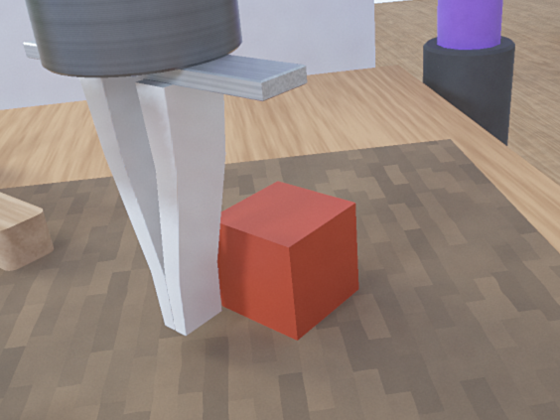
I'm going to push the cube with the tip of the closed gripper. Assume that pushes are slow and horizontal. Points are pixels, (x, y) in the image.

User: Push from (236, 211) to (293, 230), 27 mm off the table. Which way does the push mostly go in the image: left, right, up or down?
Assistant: right

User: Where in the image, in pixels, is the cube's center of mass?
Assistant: (286, 255)

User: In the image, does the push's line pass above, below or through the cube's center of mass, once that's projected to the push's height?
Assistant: Above it

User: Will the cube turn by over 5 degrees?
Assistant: Yes
